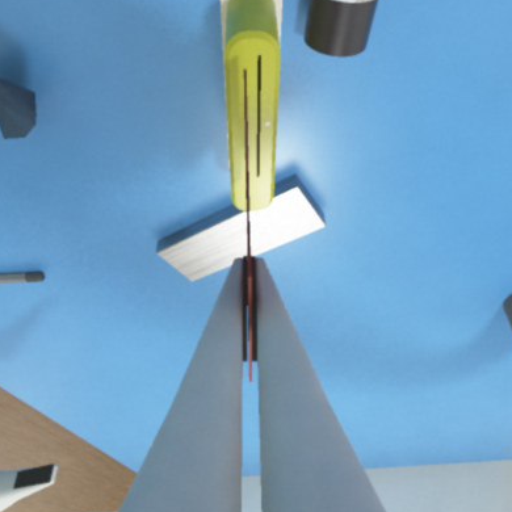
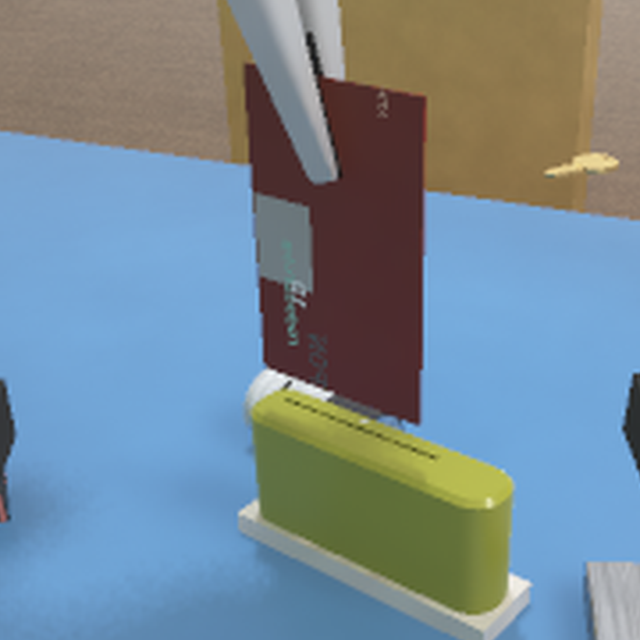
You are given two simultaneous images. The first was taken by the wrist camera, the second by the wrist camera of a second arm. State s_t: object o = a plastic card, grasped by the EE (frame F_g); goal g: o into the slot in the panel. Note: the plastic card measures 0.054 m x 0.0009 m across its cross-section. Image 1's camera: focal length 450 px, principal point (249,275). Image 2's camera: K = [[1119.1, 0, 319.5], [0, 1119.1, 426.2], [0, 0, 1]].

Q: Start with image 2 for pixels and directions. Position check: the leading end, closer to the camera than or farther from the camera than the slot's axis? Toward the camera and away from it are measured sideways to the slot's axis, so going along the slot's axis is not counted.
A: Closer

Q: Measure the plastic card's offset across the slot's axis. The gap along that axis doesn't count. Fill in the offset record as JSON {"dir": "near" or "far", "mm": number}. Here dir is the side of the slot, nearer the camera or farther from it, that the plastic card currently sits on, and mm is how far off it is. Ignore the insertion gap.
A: {"dir": "near", "mm": 2.6}
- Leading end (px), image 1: (246,137)
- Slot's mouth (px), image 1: (258,123)
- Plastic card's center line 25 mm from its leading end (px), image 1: (246,182)
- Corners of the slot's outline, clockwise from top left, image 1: (257,57), (261,57), (259,175), (256,175)
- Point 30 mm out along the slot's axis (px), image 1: (260,172)
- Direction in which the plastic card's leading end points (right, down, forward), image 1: [-0.02, -0.80, 0.61]
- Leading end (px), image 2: (339,395)
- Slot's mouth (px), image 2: (357,427)
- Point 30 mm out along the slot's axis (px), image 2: (354,333)
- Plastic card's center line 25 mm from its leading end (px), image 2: (336,313)
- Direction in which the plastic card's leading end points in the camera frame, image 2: [0.04, 0.84, 0.54]
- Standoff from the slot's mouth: 12.4 mm
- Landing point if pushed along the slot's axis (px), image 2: (340,433)
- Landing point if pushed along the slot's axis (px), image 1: (245,118)

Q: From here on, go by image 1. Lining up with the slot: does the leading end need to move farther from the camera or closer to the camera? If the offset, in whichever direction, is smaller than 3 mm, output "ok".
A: ok

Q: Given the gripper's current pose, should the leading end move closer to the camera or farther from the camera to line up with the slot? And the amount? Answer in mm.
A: 2.2 mm farther
